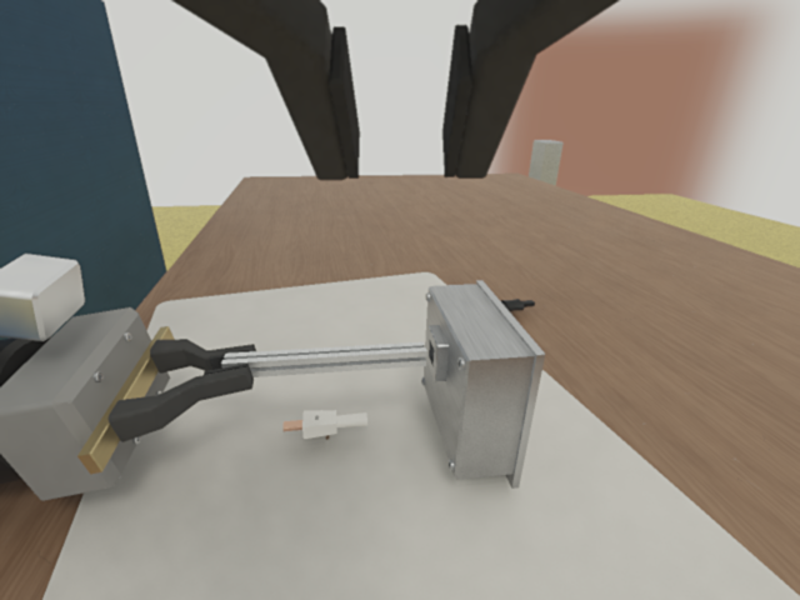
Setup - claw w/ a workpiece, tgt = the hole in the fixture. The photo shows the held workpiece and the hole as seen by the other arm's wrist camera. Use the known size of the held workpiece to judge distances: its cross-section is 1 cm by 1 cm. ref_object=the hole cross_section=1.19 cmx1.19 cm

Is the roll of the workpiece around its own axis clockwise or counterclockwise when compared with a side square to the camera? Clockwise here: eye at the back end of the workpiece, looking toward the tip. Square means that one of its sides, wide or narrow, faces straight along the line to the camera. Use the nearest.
Clockwise
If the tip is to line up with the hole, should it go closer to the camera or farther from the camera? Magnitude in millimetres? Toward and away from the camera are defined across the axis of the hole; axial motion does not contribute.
Hard to tell from this view: probably between 6.0 mm closer and 9.0 mm farther. I'd look again from closer, or from another side.
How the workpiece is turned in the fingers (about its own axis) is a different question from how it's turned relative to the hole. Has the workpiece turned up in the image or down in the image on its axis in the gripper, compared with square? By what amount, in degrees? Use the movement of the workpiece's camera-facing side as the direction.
Unclear from this view: probably between 29 degrees up and 5 degrees down. A closer look or another angle would help.
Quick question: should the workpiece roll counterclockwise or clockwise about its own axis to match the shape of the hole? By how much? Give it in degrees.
Unclear from this view: somewhere between 19 degrees clockwise and 15 degrees counterclockwise. I'd look again from closer, or from another side.
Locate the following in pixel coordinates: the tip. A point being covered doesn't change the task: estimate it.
(424, 353)
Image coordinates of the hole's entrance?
(431, 352)
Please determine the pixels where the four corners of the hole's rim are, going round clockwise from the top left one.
(429, 338), (434, 349), (433, 367), (428, 356)
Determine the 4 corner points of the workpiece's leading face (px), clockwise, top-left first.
(423, 341), (426, 351), (426, 365), (422, 356)
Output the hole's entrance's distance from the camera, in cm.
24.5 cm
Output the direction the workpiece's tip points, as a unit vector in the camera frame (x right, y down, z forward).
[0.99, -0.04, 0.14]
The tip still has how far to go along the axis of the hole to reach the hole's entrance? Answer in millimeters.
4.0 mm
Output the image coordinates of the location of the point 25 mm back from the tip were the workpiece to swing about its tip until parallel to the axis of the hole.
(381, 356)
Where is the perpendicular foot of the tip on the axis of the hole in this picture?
(424, 353)
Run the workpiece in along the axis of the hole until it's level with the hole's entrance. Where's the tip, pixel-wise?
(431, 353)
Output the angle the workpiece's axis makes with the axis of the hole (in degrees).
0
